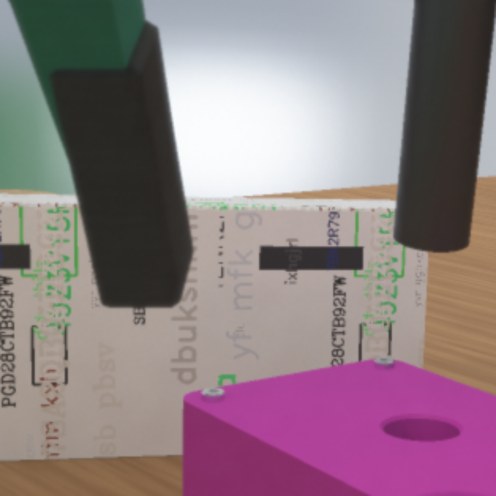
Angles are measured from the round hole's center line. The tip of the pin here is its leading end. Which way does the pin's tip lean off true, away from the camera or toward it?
Away

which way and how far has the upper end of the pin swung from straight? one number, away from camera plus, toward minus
-9.2°

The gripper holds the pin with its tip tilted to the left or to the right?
The tip is tilted to the left.

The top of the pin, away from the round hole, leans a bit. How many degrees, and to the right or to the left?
2.9° to the right

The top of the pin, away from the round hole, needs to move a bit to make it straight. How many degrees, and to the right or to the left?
2.9° to the left
